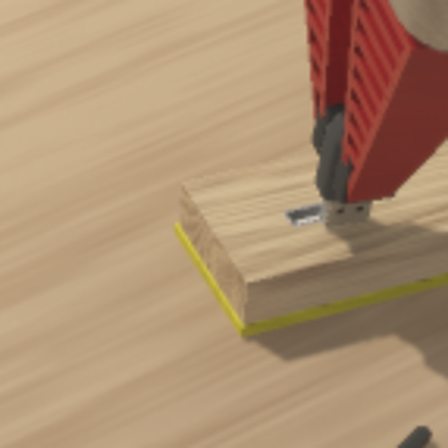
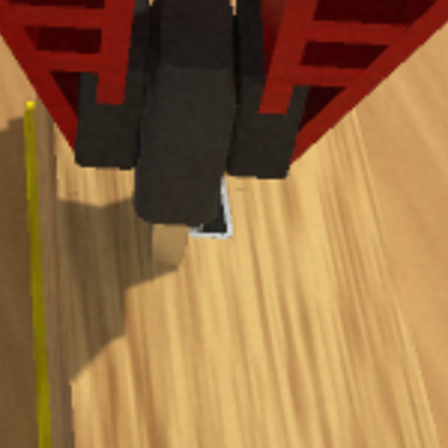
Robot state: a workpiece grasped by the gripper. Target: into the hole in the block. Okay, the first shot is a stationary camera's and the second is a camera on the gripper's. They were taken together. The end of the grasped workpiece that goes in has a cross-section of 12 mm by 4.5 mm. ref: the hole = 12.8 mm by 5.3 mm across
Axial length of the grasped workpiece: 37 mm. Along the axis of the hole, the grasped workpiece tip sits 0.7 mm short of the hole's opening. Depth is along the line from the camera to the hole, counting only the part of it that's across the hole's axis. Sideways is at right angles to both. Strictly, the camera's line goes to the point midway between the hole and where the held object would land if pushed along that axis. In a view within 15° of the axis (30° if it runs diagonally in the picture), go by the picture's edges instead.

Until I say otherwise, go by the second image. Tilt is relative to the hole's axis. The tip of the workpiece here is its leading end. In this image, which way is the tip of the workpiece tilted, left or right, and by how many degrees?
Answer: Right, 6 degrees
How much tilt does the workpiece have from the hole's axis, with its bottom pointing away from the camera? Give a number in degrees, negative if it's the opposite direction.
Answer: 4
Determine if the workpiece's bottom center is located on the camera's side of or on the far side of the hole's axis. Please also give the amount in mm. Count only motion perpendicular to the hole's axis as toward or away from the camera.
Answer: 7.6 mm to the camera's side
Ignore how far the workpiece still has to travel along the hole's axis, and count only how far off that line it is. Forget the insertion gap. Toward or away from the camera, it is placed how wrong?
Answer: Too much toward the camera
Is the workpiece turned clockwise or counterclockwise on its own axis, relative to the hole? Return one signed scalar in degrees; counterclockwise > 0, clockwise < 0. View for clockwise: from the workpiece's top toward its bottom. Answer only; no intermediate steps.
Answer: -6
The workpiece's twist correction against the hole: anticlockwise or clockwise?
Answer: The twist correction is anticlockwise.
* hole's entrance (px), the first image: (312, 213)
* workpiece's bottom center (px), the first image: (343, 219)
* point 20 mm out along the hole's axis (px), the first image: (318, 153)
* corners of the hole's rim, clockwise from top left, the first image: (286, 213), (330, 202), (339, 214), (294, 225)
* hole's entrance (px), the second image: (201, 193)
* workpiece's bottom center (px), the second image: (165, 225)
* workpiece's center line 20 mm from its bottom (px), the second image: (181, 123)
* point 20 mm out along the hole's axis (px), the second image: (238, 87)
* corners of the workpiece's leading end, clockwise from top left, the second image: (148, 186), (184, 188), (184, 266), (147, 263)
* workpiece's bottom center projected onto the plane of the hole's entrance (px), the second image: (164, 228)
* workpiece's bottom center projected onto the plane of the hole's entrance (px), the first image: (343, 221)
